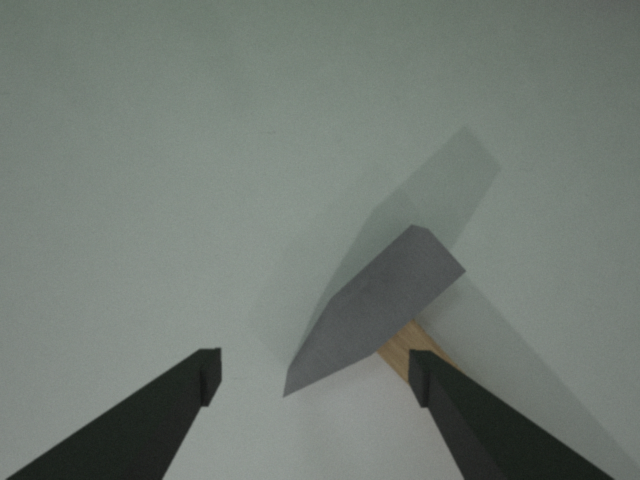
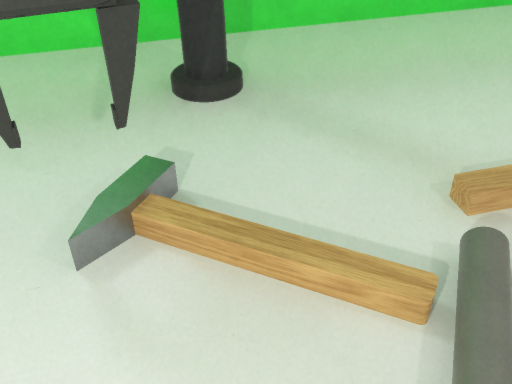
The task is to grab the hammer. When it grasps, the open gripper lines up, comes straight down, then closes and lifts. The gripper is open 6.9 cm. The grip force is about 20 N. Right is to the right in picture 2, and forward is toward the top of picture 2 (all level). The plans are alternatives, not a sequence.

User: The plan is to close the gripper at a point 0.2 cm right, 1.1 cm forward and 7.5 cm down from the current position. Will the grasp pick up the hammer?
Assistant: No

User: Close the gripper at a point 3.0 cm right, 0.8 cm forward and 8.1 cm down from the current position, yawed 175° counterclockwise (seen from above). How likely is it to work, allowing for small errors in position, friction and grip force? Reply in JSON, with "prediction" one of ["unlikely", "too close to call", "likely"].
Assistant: {"prediction": "too close to call"}
